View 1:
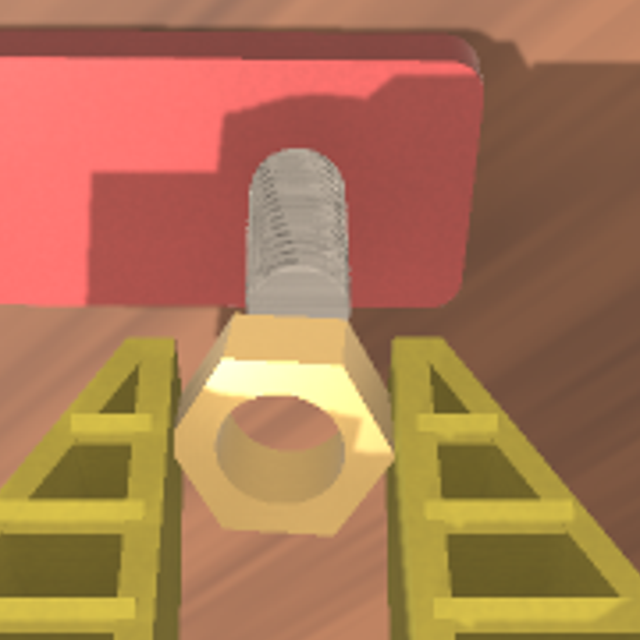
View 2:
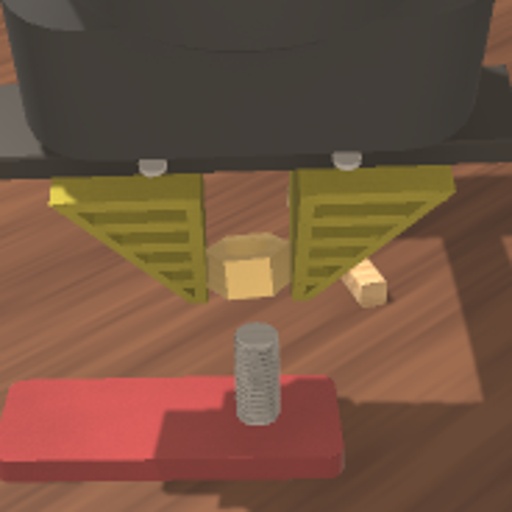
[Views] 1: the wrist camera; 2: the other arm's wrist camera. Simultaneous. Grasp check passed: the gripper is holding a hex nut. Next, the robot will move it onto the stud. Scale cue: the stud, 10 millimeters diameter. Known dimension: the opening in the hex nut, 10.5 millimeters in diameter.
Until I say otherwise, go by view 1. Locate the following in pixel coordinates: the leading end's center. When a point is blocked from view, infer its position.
x=288, y=399
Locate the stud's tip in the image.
x=298, y=311
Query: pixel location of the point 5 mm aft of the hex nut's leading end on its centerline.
x=283, y=428
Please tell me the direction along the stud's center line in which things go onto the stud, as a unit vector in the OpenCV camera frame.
[0.00, -0.68, 0.74]
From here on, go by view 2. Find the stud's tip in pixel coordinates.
x=256, y=333
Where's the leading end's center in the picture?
x=250, y=284
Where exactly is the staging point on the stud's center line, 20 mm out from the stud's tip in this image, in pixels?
x=254, y=254
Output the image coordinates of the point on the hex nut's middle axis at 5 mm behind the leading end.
x=248, y=262
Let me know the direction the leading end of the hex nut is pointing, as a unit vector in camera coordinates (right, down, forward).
[0.13, 0.94, 0.32]
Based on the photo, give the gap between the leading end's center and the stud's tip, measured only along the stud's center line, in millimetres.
12.7
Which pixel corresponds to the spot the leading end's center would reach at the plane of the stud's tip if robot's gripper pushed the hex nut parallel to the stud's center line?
x=252, y=334
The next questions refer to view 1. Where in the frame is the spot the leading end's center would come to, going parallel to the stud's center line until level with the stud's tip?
x=288, y=311
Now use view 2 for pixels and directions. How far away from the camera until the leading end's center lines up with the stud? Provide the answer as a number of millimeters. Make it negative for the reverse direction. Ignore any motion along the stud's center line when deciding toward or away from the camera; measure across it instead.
0.1
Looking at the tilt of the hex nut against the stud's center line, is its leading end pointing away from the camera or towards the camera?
towards
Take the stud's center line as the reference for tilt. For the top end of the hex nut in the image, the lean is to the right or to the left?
left
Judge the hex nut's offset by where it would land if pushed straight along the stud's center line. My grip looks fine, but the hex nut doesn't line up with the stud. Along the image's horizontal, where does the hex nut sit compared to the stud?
To the left of it.
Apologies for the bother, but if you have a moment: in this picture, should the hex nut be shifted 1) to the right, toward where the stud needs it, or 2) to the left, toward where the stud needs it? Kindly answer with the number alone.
1
